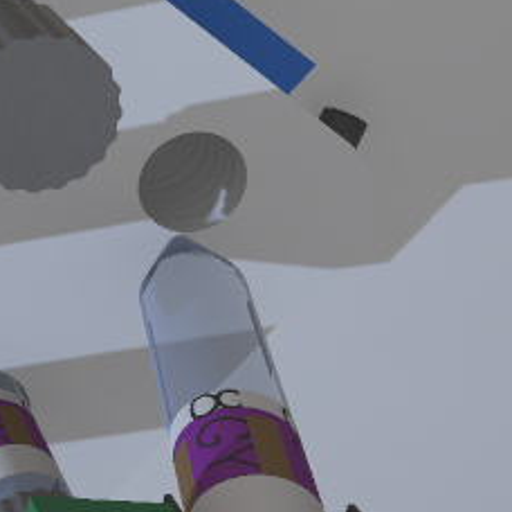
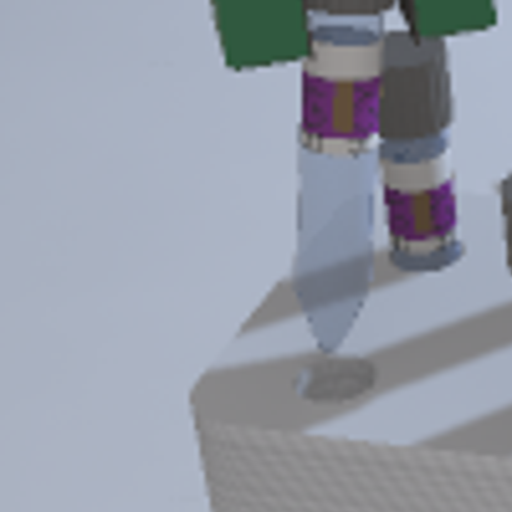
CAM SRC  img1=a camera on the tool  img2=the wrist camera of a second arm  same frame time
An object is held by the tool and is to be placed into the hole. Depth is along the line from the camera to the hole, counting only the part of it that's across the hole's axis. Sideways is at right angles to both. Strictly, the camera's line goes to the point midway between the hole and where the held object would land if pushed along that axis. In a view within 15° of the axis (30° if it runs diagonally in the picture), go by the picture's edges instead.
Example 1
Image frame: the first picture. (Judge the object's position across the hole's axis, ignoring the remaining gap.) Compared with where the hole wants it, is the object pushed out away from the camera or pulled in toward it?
Pushed out
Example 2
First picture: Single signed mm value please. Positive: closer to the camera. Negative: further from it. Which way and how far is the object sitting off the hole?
-5.2
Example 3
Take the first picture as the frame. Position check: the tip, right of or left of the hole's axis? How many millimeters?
6.0 mm left
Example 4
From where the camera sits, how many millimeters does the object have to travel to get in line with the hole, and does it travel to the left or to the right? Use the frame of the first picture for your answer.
6.0 mm, to the right
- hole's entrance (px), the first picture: (192, 182)
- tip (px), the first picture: (179, 245)
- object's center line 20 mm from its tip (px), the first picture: (207, 346)
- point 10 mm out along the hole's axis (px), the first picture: (226, 217)
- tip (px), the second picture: (329, 349)
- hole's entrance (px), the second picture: (336, 378)
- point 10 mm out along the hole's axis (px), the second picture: (328, 325)
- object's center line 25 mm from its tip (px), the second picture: (336, 203)
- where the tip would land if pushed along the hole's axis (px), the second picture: (329, 352)
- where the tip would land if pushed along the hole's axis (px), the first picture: (178, 244)
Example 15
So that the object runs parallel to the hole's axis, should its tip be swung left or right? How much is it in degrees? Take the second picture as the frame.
10° right
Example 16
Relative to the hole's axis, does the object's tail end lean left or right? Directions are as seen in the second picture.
right
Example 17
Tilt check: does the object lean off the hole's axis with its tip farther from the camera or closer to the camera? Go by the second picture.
closer
